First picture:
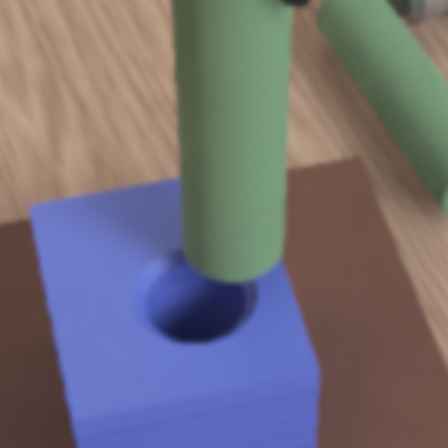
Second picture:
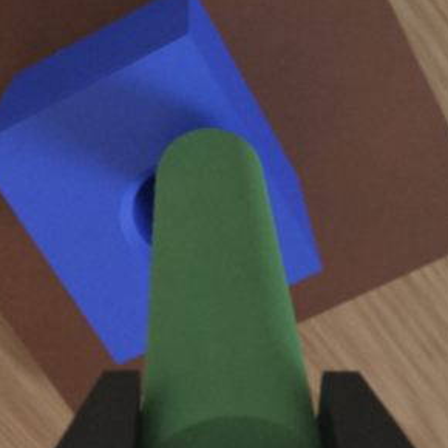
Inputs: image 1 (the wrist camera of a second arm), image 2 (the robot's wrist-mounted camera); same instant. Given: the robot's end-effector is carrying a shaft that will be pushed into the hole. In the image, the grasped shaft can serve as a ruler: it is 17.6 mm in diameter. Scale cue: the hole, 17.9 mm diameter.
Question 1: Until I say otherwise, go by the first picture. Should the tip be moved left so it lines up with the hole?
Yes
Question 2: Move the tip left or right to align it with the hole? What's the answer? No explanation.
Left
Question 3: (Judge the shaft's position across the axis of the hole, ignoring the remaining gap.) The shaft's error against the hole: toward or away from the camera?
Away
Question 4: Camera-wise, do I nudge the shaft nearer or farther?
nearer
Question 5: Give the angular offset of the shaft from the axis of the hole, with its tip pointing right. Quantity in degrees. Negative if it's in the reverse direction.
-1
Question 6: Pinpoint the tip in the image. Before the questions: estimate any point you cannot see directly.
[233, 242]
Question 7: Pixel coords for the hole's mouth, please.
[195, 295]
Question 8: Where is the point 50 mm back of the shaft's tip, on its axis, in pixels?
[231, 14]
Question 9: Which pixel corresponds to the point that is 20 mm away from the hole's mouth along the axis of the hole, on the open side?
[190, 216]
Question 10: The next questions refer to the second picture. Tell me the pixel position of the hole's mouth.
[183, 216]
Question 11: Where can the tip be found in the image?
[209, 177]
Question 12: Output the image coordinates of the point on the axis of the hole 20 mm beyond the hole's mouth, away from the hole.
[181, 278]
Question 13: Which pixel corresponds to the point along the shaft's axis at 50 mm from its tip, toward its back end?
[224, 369]
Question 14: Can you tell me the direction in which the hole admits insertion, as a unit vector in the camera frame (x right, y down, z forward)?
[0.00, -0.32, 0.95]
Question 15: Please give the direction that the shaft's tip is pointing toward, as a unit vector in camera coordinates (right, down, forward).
[-0.01, -0.32, 0.95]
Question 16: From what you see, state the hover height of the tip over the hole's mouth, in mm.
4.4 mm
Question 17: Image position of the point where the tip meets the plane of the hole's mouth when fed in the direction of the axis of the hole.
[209, 166]
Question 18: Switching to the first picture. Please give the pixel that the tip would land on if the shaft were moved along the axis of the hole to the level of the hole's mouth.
[233, 259]
